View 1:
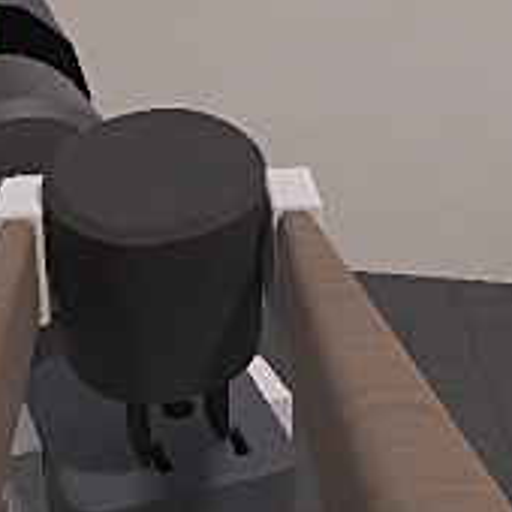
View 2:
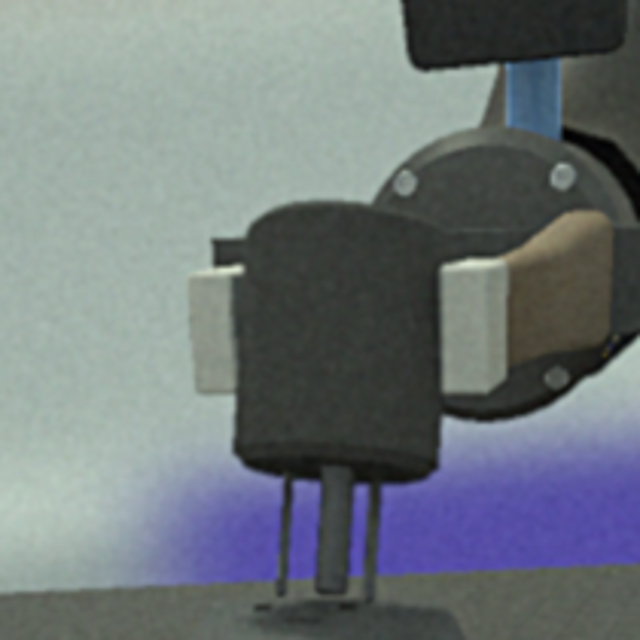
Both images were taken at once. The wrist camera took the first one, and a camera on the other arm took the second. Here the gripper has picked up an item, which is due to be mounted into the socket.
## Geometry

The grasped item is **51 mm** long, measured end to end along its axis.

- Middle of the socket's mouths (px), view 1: (188, 429)
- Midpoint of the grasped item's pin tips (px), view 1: (166, 416)
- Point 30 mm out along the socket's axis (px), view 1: (184, 266)
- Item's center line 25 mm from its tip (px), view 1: (161, 305)
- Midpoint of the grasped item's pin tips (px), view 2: (327, 597)
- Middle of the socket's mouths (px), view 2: (305, 612)
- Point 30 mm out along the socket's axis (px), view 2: (303, 396)
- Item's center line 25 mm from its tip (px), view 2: (338, 420)
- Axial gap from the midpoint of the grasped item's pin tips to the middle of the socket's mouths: 2 mm
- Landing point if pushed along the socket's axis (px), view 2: (327, 614)
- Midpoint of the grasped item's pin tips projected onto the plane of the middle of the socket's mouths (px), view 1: (166, 428)

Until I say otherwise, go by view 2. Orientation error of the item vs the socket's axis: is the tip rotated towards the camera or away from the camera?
Towards

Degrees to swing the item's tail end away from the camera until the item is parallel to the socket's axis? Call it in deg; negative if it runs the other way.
-13

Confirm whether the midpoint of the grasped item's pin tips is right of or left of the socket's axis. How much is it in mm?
3 mm right

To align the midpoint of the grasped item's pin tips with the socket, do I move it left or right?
Left

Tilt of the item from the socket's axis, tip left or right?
Left

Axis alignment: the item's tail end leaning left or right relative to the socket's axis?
Right
